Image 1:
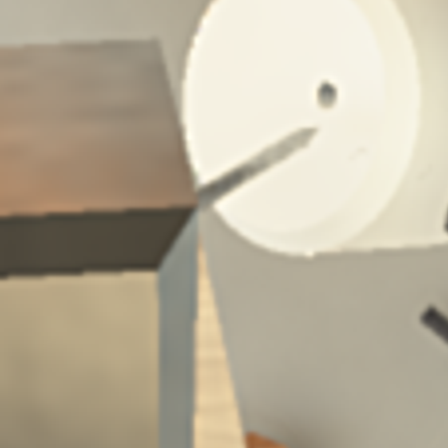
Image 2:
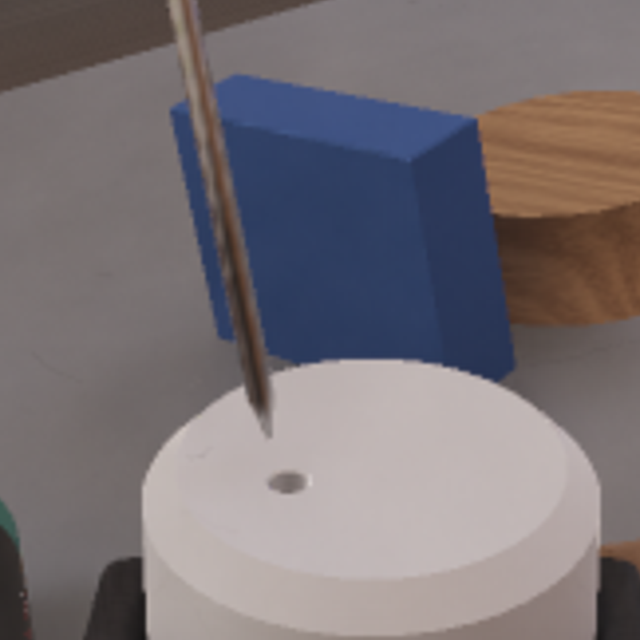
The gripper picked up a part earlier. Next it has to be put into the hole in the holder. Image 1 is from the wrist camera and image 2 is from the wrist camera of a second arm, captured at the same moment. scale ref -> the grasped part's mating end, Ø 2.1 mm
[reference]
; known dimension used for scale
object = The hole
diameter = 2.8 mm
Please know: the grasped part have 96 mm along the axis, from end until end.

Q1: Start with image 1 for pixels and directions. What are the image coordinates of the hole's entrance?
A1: [325, 95]
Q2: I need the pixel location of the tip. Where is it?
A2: [317, 128]
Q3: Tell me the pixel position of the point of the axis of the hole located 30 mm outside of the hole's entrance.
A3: [110, 79]
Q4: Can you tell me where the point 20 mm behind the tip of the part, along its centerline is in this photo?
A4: [199, 199]
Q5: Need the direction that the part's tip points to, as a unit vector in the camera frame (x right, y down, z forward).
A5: [0.66, -0.48, 0.58]
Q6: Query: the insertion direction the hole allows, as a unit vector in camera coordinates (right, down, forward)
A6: [0.75, -0.13, 0.65]
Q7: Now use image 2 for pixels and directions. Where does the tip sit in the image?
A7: [269, 439]
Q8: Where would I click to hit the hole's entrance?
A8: [288, 480]
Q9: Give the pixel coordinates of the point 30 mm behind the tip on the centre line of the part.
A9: [188, 33]
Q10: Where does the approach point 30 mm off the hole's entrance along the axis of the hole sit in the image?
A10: [282, 85]
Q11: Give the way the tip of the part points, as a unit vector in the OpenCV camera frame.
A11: [0.20, 0.98, -0.01]
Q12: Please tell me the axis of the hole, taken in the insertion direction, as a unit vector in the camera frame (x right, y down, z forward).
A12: [0.00, 0.96, 0.30]
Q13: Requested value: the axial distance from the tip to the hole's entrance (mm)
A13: 1.4 mm
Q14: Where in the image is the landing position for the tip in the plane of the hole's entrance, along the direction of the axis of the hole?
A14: [269, 456]
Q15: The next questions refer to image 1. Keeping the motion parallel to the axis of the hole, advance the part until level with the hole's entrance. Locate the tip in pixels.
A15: [326, 128]
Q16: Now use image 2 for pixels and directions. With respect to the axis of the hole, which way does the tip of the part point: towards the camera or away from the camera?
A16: towards
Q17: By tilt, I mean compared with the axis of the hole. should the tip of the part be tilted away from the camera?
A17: yes
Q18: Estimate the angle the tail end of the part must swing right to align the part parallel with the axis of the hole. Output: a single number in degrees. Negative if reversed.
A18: 10
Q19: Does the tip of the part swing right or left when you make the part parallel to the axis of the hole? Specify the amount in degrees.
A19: left, 10°
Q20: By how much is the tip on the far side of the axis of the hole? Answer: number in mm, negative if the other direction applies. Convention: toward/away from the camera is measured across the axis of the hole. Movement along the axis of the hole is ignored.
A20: 3.2
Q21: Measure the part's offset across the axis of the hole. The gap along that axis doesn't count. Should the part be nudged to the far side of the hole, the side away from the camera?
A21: No
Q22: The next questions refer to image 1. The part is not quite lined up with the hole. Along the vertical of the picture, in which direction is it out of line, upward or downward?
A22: Downward
